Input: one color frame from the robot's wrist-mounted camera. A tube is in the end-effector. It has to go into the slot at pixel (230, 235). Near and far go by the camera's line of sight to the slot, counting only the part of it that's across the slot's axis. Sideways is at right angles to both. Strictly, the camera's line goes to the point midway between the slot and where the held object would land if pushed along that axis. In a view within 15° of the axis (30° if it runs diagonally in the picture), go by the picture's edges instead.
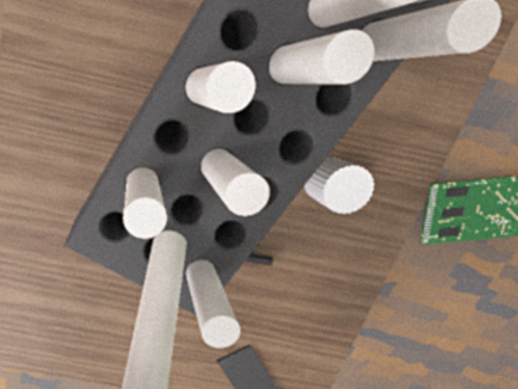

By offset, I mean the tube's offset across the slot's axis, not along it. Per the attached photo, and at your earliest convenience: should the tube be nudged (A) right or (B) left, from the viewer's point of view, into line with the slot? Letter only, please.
A
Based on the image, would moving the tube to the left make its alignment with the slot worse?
Yes
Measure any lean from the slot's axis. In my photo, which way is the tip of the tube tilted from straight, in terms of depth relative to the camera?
Toward the camera
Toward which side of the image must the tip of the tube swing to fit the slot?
Left
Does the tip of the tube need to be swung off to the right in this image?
No.
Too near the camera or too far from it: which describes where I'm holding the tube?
Too near the camera.
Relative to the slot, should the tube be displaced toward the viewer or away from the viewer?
Away from the viewer
